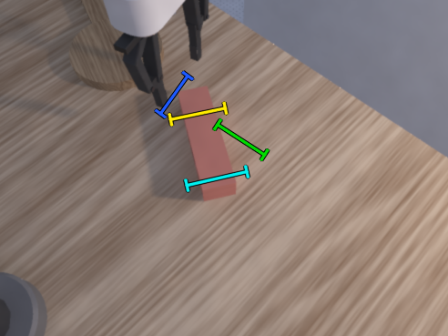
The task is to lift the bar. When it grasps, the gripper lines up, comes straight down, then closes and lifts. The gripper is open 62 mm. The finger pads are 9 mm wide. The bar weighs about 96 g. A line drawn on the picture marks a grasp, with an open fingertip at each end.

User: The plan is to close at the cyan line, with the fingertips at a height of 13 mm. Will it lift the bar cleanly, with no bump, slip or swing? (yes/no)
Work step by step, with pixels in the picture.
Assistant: Open fingertips: (186, 185) and (246, 171)
Way in: clear.
The fingers overlap it by 12 mm from their tips.
Width at the pads: 32 mm
Once gripped, the pads press on it head-on.
Weight: about 96 g
Center of mass: (205, 141), 47 mm horizontally from the middle of where it's gripped
The pads can hold that.
Answer: yes
